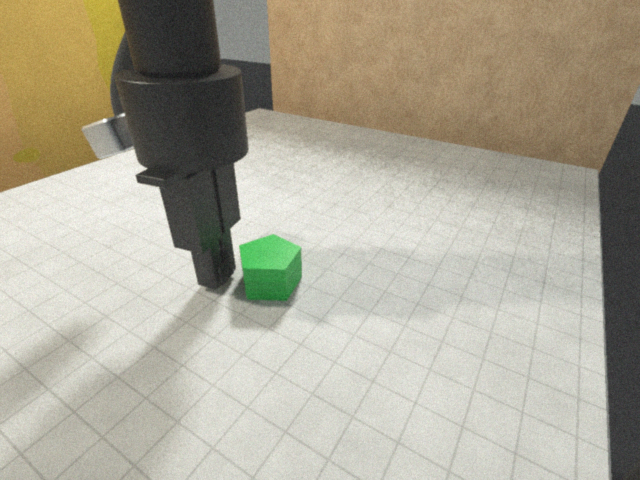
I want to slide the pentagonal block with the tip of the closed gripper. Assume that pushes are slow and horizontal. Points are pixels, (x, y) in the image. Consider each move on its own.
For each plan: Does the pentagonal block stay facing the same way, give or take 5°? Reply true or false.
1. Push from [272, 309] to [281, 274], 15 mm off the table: false
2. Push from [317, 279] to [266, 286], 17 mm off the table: false
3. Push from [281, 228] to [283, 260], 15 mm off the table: false
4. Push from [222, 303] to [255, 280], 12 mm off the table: true
